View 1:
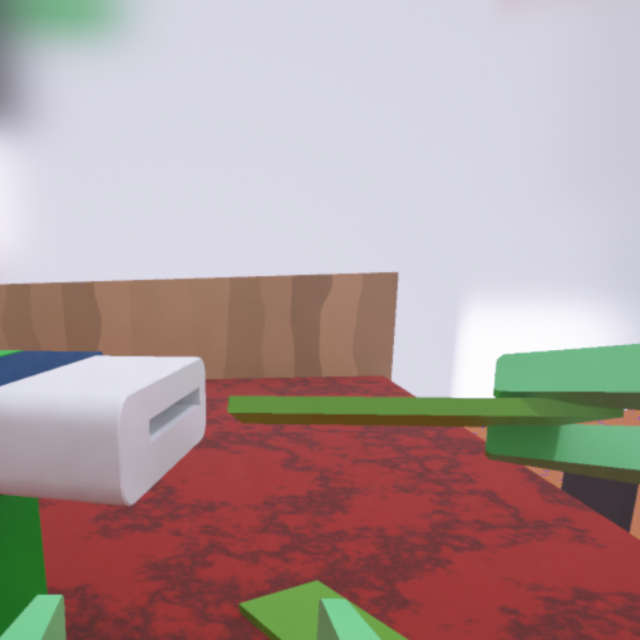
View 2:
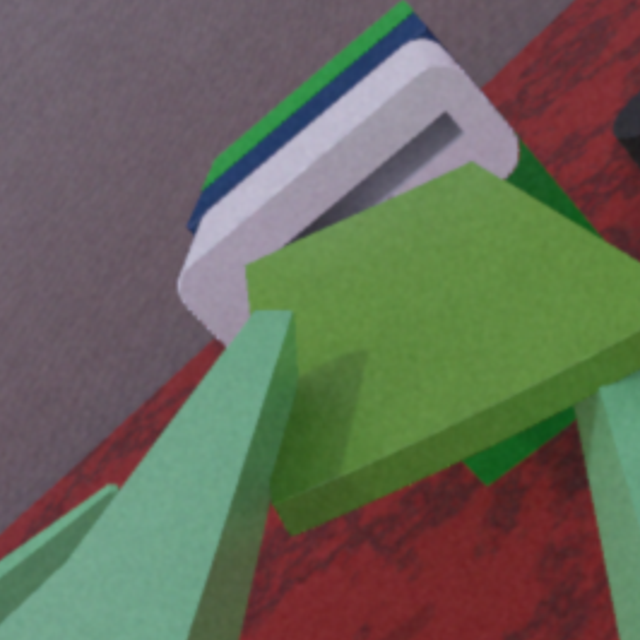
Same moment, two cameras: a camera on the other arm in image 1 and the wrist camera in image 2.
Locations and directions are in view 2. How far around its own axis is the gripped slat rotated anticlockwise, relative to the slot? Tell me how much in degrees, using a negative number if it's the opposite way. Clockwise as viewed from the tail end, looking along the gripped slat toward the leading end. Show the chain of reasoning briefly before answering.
Across its leading end, its midline runs from (249, 274) to (476, 170)
Matched to the slot, that would run from (270, 304) to (457, 139)
So it's rolled about 17° clockwise
=> -17
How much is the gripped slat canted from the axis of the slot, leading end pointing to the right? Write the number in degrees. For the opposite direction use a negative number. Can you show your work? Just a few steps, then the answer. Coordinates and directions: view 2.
Leading end at (363, 223)
50 mm back along its center line: (415, 300)
If it were straight, that would be at (377, 331)
The difference has a component of 41.6 px to the right
At about 7.25 px/mm, that's 41.6 / 7.25 = 5.7 mm
Its tail end leans asin(5.7 / 50) = 7° that way, so its leading end points to the left
=> -7
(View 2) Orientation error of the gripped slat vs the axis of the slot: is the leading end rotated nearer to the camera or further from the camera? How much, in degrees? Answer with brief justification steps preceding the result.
Leading end at (363, 223)
50 mm back along its center line: (415, 300)
If it were straight, that would be at (377, 331)
The difference has a component of 24.3 px nearer to the camera
At about 6.6 px/mm, that's 24.3 / 6.6 = 3.7 mm
Its tail end leans asin(3.7 / 50) = 4° that way, so its leading end points further from the camera
=> Further, 4 deg
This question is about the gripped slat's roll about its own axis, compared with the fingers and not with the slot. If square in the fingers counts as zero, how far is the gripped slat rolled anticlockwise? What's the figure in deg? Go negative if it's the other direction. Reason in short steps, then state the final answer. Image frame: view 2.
Across its leading end, its midline runs from (249, 274) to (476, 170)
Square in the fingers, that would run from (237, 226) to (485, 218)
So it's rolled about 23° anticlockwise
=> 23
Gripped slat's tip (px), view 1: (235, 411)
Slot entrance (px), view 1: (177, 411)
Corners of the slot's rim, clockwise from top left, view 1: (149, 420), (199, 386), (199, 405), (150, 443)
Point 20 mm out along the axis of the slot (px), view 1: (241, 414)
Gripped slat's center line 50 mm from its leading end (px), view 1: (413, 413)
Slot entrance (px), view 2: (363, 198)
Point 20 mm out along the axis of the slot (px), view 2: (368, 228)
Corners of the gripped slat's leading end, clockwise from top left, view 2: (244, 264), (471, 160), (480, 180), (254, 284)
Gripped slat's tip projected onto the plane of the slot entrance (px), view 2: (360, 196)
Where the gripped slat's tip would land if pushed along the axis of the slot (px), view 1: (177, 409)
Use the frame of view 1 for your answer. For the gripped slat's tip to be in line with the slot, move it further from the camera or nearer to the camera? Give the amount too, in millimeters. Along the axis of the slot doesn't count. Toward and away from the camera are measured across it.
Further, 0.4 mm
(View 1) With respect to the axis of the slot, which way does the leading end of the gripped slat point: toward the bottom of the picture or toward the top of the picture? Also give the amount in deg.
Down, 2 deg
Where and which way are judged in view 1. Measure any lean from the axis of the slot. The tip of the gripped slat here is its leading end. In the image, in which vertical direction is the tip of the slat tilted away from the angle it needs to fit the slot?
Down
